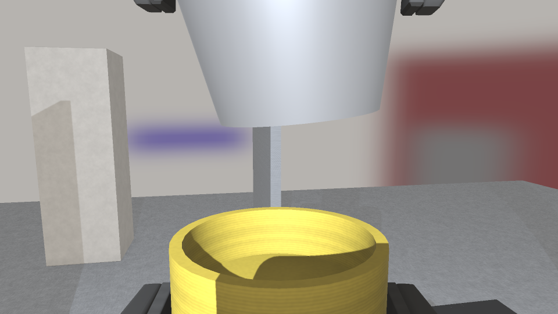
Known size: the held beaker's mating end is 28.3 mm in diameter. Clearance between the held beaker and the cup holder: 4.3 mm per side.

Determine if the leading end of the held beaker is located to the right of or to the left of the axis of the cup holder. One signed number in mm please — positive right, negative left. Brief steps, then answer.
Leading end at [298, 115], cup holder at [278, 235]
Gap along the axis ≈ 23.6 mm
Pushed straight in, it lands at [297, 240]
Its miss has a component of 19.0 px right
Scale that way ≈ 5.18 px/mm
Offset = 19.0 / 5.18 = 3.7 mm
=> 3.7

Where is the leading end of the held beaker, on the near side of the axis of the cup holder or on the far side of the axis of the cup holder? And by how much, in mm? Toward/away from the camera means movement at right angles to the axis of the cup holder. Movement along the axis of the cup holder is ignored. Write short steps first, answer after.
Leading end at [298, 115], cup holder at [278, 235]
Gap along the axis ≈ 23.6 mm
Pushed straight in, it lands at [297, 240]
Its miss has a component of 4.0 px to the near side
Scale that way ≈ 1.86 px/mm
Offset = 4.0 / 1.86 = 2.2 mm
=> near side, 2.2 mm

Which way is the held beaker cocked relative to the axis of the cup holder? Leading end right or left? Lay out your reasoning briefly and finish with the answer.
Leading end at [298, 115]
10 mm back along its center line: [293, 58]
If it were straight, that would be at [299, 58]
The difference has a component of 5.7 px left
At about 5.68 px/mm, that's 5.7 / 5.68 = 1.0 mm
Its tail end leans asin(1.0 / 10) = 6° that way, so its leading end points right
=> right

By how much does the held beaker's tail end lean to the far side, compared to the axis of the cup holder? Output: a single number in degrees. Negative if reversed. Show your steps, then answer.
Leading end at [298, 115]
10 mm back along its center line: [293, 58]
If it were straight, that would be at [299, 58]
The difference has a component of 0.5 px to the near side
At about 0.76 px/mm, that's 0.5 / 0.76 = 0.7 mm
Its tail end leans asin(0.7 / 10) = 4° that way, so its leading end points to the far side
=> -4
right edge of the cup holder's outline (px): [373, 236]
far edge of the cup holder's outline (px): [281, 209]
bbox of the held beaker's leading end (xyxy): [220, 105, 379, 127]
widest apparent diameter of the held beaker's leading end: 159 px
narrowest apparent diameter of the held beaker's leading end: 15 px
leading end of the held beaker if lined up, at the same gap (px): [278, 114]
